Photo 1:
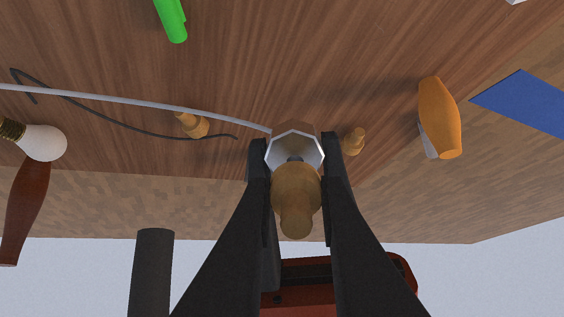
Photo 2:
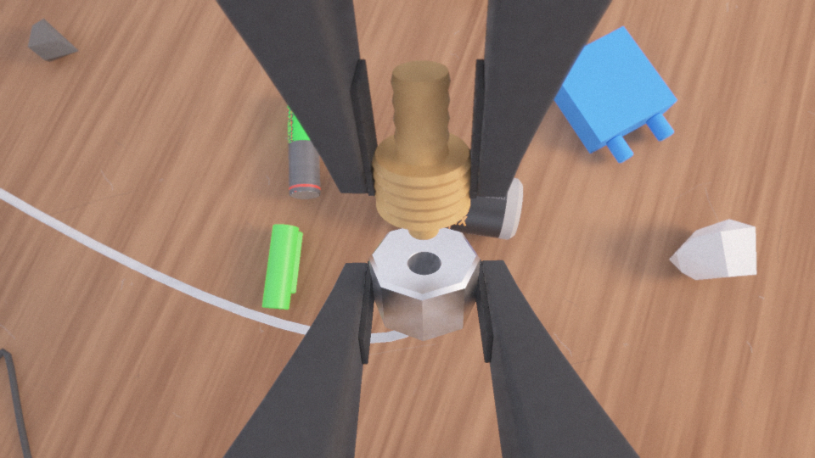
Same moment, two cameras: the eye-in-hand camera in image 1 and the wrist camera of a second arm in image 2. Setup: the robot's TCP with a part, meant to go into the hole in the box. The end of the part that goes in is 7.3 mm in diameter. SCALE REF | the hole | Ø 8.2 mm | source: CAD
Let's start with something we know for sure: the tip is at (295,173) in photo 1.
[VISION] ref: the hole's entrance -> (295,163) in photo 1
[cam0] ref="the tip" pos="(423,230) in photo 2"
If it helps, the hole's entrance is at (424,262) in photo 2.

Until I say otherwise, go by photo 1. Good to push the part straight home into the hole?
Yes. It's lined up and straight, so guide it straight in.
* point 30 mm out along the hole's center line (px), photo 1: (295,198)
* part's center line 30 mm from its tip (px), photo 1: (296,214)
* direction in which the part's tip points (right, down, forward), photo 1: [0.02, -0.43, 0.90]
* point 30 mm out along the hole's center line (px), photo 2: (421,156)
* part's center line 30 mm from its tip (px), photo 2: (421,110)
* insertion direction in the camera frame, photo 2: [0.03, 0.77, 0.64]
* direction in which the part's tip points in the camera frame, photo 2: [0.03, 0.77, 0.64]
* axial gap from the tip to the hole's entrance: 10.3 mm
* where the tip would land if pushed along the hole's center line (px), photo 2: (424,262)
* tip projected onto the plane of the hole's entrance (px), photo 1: (295,163)
